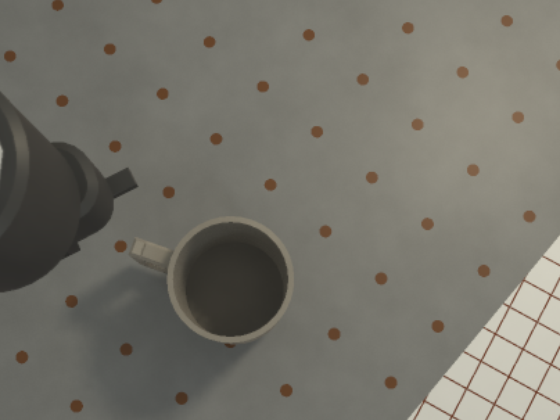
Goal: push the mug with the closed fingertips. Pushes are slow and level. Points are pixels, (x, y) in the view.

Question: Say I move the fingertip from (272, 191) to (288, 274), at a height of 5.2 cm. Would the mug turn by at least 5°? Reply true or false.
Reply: true
